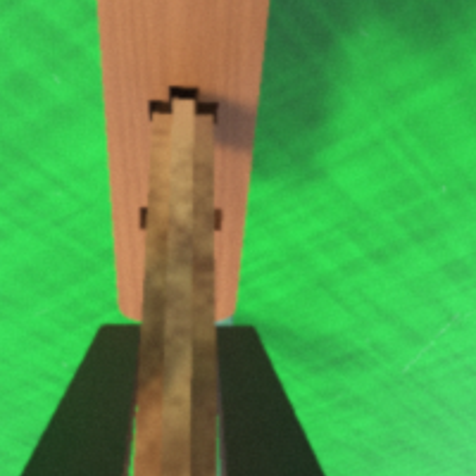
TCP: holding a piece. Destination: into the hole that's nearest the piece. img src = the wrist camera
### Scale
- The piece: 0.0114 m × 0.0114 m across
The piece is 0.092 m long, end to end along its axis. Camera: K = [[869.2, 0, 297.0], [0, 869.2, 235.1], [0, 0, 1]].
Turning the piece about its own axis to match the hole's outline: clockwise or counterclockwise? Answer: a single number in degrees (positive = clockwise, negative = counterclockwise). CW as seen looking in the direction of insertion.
0
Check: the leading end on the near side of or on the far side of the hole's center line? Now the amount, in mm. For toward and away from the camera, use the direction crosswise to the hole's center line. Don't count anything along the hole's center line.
0.7 mm to the near side
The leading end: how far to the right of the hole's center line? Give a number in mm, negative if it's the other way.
0.0
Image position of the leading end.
(182, 122)
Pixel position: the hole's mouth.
(183, 112)
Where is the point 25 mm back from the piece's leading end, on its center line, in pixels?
(180, 221)
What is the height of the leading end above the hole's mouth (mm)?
3.4
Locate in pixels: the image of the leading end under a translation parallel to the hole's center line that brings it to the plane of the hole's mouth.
(183, 110)
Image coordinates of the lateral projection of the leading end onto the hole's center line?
(182, 124)
